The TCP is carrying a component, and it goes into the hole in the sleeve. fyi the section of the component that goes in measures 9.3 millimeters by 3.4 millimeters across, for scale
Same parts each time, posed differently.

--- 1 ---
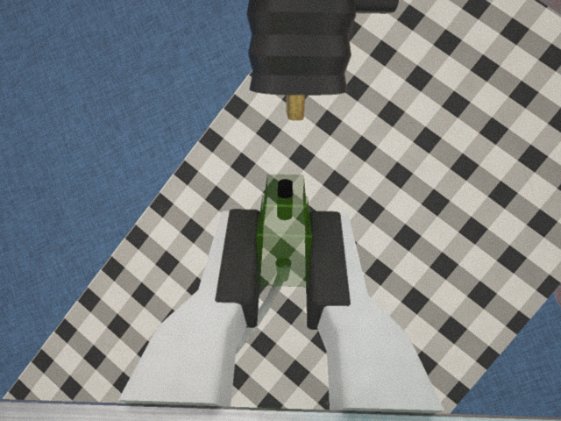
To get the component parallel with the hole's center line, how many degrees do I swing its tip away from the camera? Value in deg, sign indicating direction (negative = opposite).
4
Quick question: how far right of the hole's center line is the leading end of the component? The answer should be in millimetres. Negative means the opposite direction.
2

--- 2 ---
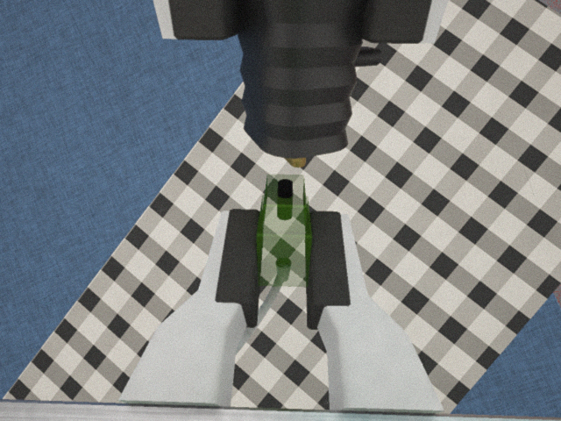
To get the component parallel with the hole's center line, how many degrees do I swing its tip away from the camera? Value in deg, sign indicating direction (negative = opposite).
-2
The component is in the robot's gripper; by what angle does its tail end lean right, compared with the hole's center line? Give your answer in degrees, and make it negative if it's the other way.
0
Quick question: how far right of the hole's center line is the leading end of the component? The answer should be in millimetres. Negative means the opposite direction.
1

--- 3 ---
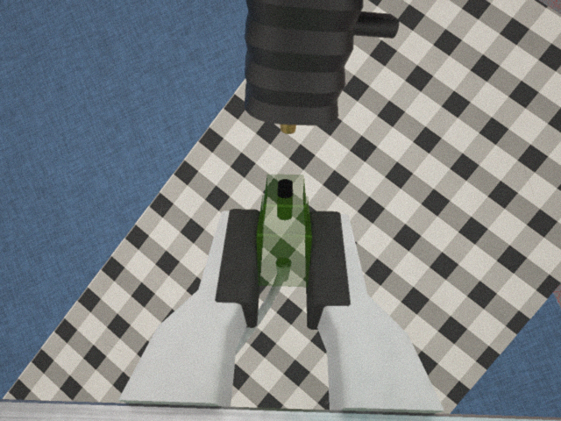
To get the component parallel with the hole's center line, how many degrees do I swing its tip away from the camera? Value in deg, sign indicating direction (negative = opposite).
-10
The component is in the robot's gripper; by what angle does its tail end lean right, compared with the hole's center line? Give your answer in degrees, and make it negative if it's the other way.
4
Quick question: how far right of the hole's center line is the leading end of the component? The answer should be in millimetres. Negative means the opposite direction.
0

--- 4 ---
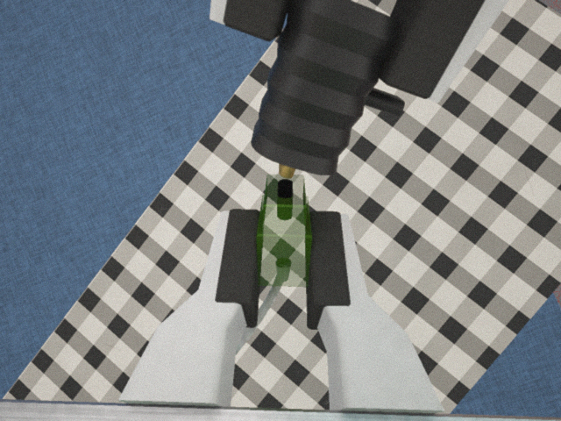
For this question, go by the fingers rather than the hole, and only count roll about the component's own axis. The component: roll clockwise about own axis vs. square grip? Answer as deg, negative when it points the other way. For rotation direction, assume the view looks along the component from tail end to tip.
-4
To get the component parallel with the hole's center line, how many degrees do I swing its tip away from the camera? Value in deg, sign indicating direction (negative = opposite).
0
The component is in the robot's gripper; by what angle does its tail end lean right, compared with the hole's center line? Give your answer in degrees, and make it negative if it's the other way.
17
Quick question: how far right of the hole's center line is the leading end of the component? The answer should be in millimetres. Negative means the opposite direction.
0
